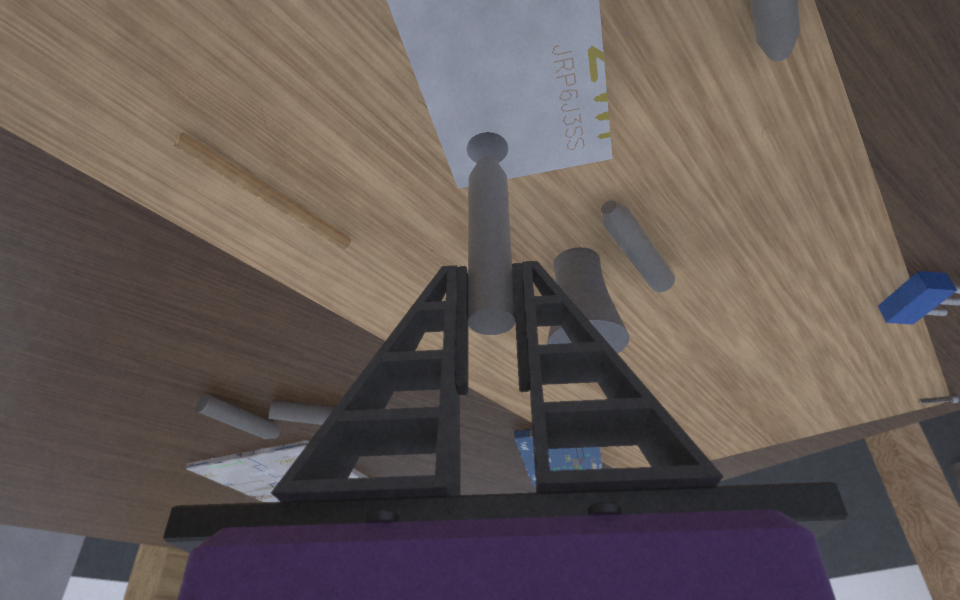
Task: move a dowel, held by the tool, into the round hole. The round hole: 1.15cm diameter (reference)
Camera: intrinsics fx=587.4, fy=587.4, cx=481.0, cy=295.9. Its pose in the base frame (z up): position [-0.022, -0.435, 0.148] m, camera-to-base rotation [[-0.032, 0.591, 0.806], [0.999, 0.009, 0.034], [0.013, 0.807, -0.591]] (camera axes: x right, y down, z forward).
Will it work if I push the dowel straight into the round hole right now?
Yes. It's lined up and straight, so push it straight in.
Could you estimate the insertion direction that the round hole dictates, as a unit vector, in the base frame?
[0.00, 0.00, -1.00]
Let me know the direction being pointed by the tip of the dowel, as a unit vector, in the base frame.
[0.00, 0.00, -1.00]
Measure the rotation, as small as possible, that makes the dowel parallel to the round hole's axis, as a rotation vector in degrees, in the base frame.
[0, 0, 0]
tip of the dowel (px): (487, 164)
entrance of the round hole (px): (487, 149)
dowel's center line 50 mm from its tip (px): (491, 319)
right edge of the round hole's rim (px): (508, 148)
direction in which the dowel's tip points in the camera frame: [-0.01, -0.81, 0.59]
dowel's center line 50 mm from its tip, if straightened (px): (491, 319)
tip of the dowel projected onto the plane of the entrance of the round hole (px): (486, 148)
